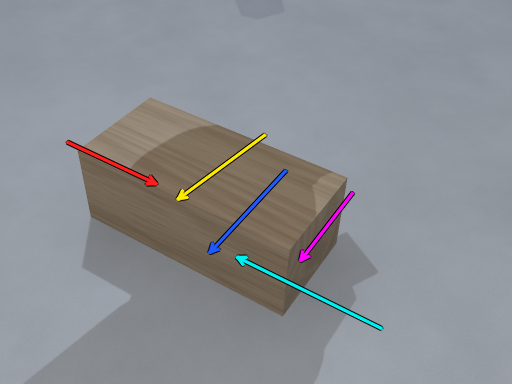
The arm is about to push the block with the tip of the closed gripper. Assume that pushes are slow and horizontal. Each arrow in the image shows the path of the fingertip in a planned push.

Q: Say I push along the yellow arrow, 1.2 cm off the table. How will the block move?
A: It slides, and turns counterclockwise by about 35° (seen from above).

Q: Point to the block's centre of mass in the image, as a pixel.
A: [211, 198]
